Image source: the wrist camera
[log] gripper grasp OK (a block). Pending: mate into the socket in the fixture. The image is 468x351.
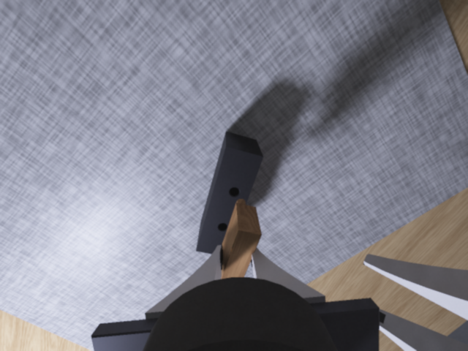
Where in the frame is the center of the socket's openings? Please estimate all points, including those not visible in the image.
[228, 210]
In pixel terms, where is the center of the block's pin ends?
[234, 221]
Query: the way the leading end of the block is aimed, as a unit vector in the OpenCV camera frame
[-0.05, -0.44, 0.90]
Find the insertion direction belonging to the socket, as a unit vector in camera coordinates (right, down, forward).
[-0.05, -0.43, 0.90]
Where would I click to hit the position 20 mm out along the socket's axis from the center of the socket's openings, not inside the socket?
[228, 225]
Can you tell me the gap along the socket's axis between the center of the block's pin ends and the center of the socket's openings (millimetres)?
16.8 mm
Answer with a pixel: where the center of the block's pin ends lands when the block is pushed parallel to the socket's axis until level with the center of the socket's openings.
[233, 208]
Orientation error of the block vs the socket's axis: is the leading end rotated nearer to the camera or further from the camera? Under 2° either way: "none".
none
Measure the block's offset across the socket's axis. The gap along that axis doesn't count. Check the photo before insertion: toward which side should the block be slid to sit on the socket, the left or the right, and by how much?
The left, 3.9 mm
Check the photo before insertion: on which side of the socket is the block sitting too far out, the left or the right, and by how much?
The right, 3.9 mm
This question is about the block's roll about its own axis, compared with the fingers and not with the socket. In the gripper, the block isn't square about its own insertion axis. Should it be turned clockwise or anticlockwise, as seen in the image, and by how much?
anticlockwise, 21°
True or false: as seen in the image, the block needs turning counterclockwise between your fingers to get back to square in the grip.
True
